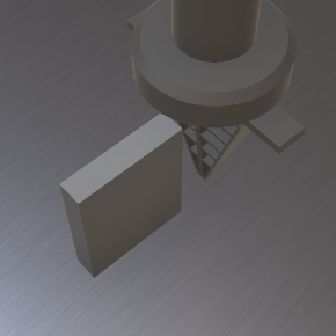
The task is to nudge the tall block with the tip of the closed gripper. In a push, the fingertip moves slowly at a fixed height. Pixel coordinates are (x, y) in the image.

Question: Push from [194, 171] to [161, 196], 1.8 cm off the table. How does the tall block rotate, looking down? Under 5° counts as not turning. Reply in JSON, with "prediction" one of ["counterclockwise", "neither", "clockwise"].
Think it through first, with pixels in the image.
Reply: In the image, it goes mostly left.
The center of mass is at [126, 199]. Projected to the push's height, it's at [128, 220].
The push's line passes through the center of mass.
Pushing left, through the center of mass, slides it with almost no turn.
Answer: {"prediction": "neither"}
